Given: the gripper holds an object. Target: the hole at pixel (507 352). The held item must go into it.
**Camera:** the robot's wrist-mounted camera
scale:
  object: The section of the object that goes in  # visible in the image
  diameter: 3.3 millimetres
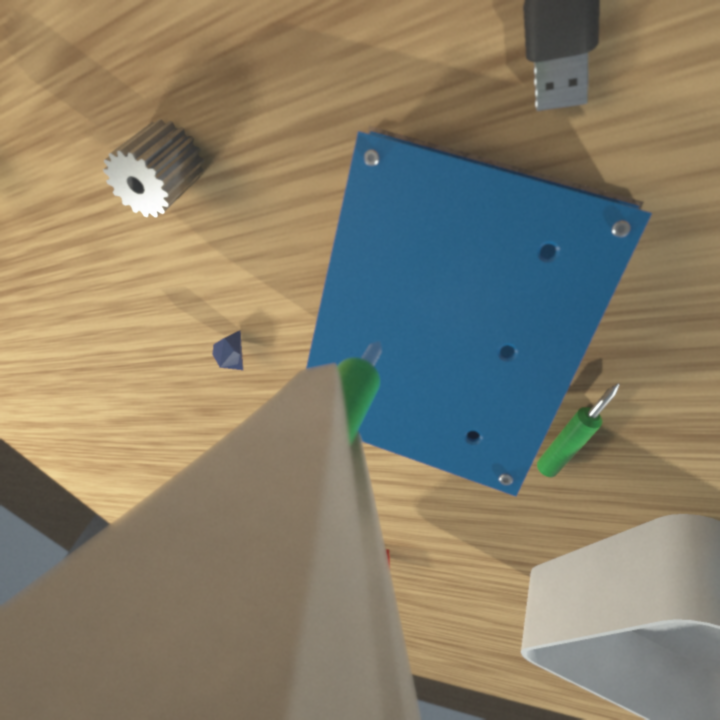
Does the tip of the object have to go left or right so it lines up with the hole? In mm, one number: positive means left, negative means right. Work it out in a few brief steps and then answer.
Tip at (379, 342), hole at (507, 352)
Gap along the axis ≈ 28.9 mm
Pushed straight in, it lands at (400, 308)
Its miss has a component of 115.4 px left
Scale that way ≈ 3.39 px/mm
Offset = 115.4 / 3.39 = 34.0 mm
Answer: -34.0
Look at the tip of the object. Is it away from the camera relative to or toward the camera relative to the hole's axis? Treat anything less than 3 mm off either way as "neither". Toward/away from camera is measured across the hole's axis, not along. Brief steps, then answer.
Tip at (379, 342), hole at (507, 352)
Gap along the axis ≈ 28.9 mm
Pushed straight in, it lands at (400, 308)
Its miss has a component of 16.6 px toward the camera
Scale that way ≈ 3.16 px/mm
Offset = 16.6 / 3.16 = 5.3 mm
Answer: Toward
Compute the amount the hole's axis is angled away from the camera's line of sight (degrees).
22
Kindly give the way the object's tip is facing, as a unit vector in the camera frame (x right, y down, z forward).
[0.25, -0.38, 0.89]
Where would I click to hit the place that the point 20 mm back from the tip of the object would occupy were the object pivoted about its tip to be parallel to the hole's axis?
(359, 374)
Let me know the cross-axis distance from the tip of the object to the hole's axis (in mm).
34.4
